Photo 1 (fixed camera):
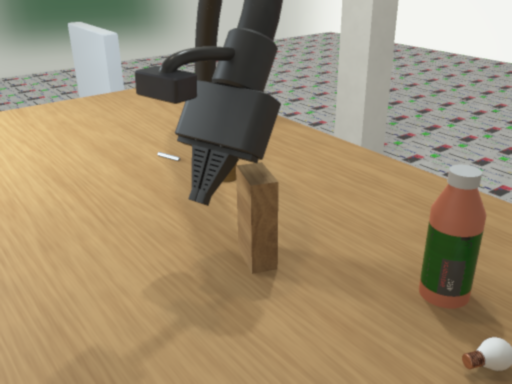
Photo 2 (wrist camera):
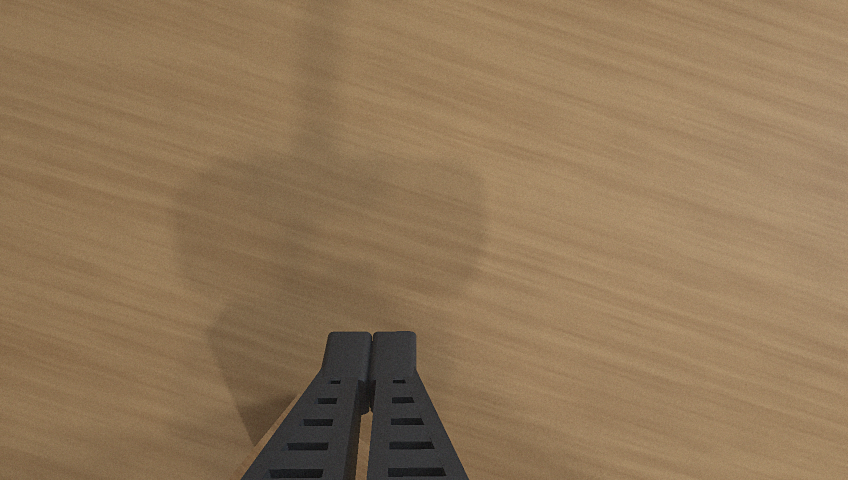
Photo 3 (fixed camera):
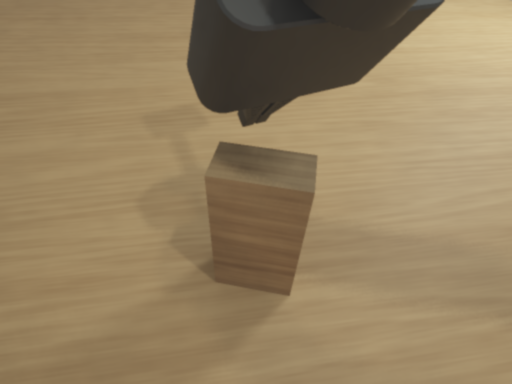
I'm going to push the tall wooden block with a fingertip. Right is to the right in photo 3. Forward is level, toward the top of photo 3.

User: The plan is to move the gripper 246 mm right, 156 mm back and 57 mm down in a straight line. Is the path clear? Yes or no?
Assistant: Yes
